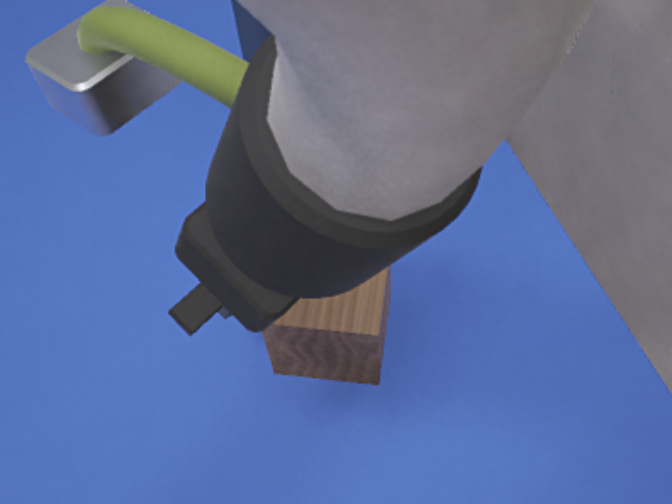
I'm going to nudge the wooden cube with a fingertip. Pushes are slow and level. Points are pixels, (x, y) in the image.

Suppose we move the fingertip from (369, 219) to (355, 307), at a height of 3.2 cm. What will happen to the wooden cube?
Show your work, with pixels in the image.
In the image, it goes mostly down.
The center of mass is at (331, 306).
The push's line passes right of the center of mass.
Pushing down, right of the center of mass, turns it clockwise.
Answer: It slides, and turns clockwise by about 50° (seen from above).
